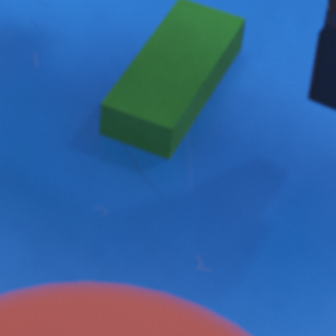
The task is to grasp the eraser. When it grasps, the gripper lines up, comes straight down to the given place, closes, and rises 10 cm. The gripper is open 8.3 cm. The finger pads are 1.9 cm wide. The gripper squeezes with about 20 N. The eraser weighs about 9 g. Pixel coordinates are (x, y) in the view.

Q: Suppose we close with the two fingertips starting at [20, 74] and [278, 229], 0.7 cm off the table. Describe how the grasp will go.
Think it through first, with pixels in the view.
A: Way in: clear.
The fingers overlap it by 0.4 cm from their tips.
They only catch its edge, so the first finger pushes it aside.
Answer: A finger catches its edge, and pushes it aside.
